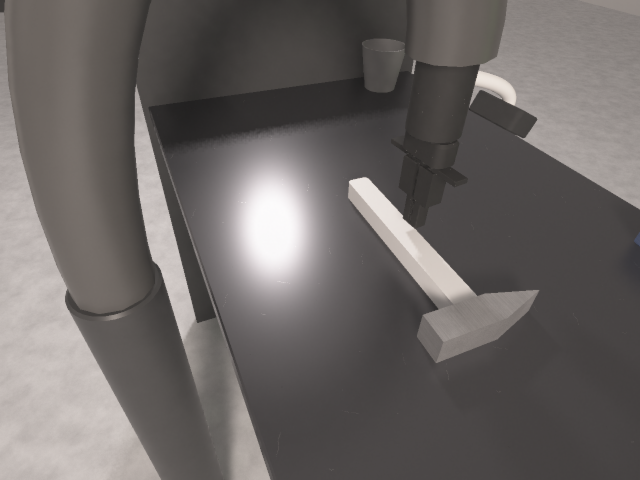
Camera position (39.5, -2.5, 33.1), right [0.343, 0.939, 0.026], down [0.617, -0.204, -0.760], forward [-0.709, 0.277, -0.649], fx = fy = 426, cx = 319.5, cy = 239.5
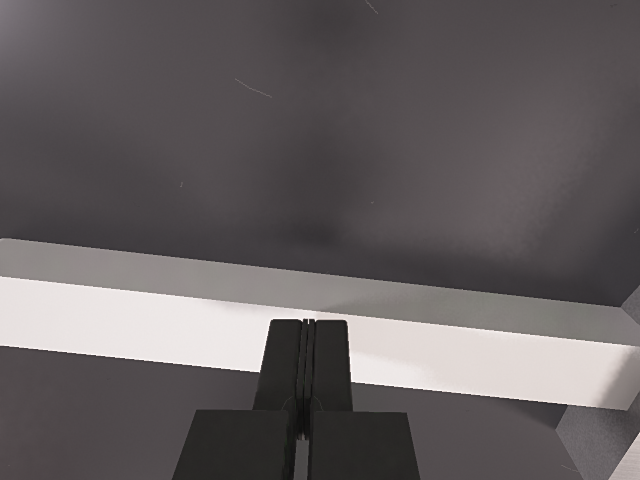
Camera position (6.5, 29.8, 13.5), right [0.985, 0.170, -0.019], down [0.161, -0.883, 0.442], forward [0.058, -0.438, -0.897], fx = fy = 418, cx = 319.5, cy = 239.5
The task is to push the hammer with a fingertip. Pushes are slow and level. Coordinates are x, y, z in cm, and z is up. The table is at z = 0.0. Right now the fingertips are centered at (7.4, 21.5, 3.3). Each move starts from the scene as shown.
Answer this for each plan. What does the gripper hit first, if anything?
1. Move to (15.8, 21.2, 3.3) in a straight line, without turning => Nothing
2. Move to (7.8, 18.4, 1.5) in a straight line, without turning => The hammer
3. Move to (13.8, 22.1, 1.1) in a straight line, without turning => The hammer
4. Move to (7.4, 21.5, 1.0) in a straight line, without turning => The hammer
